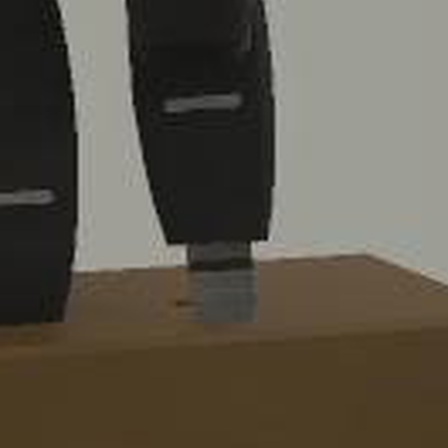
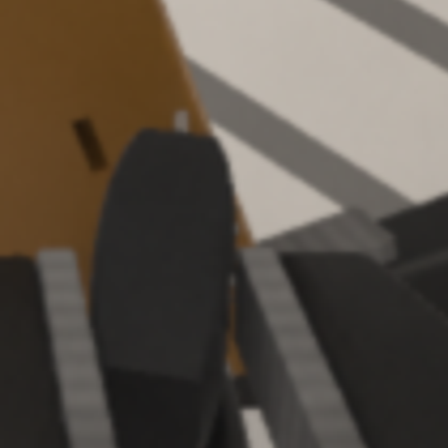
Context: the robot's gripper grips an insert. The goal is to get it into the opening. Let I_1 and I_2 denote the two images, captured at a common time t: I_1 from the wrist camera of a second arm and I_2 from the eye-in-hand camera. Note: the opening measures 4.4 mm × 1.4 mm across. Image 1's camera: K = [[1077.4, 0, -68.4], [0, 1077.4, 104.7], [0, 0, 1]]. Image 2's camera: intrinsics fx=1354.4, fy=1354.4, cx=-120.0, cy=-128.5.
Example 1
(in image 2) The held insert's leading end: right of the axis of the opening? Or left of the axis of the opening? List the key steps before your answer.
Tip at (181, 130), opening at (90, 145)
Gap along the axis ≈ 0.3 mm
Pushed straight in, it lands at (181, 128)
Its miss has a component of 92.4 px right
Scale that way ≈ 14.35 px/mm
Offset = 92.4 / 14.35 = 6.4 mm
Final answer: right

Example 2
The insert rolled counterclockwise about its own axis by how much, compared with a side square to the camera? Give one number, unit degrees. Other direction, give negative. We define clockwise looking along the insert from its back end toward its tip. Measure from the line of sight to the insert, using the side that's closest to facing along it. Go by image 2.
3

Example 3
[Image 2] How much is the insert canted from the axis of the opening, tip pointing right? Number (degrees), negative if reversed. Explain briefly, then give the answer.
Tip at (181, 130)
20 mm back along its center line: (157, 321)
If it were straight, that would be at (230, 309)
The difference has a component of 73.4 px left
At about 17.99 px/mm, that's 73.4 / 17.99 = 4.1 mm
Its back end leans asin(4.1 / 20) = 12° that way, so its tip points right
Final answer: 12

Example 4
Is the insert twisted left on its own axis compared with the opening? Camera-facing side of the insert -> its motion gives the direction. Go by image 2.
no

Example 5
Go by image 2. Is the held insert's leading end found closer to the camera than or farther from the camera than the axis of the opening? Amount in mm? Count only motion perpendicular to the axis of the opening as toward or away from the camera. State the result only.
closer, 0.1 mm

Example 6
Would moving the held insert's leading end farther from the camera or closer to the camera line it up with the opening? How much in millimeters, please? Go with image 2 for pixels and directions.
farther, 0.1 mm

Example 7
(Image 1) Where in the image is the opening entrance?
(205, 301)

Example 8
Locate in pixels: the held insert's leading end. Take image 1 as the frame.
(225, 322)

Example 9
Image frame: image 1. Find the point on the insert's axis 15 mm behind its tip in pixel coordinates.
(203, 81)

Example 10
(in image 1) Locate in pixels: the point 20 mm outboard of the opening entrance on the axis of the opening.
(194, 4)

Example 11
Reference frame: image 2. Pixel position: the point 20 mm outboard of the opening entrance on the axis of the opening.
(115, 324)

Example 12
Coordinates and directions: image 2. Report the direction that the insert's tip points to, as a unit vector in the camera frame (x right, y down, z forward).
[0.27, -0.37, 0.89]

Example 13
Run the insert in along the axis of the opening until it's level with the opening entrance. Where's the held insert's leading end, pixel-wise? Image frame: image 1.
(225, 327)

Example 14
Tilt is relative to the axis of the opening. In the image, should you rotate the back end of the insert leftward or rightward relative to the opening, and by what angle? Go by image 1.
Rightward, 3°

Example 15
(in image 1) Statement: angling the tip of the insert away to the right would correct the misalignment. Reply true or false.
false
